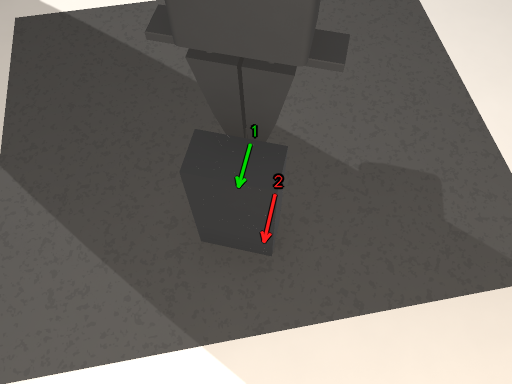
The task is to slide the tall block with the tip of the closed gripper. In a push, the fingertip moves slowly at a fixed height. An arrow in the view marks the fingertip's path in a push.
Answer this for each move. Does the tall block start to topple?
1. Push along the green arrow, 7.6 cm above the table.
Yes.
